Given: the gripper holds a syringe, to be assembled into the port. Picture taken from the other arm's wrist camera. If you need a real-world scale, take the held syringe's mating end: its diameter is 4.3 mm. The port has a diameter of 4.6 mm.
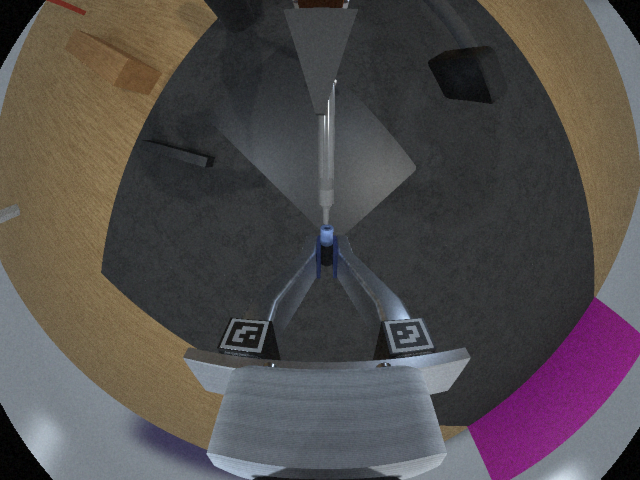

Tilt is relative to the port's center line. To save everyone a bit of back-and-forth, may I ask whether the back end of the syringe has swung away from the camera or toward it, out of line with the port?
Away

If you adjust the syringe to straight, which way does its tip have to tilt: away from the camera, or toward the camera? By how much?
Away from the camera, 2 degrees

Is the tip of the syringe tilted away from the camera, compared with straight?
No

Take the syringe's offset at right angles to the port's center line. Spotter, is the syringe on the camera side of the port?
No

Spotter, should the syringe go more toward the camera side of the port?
Yes
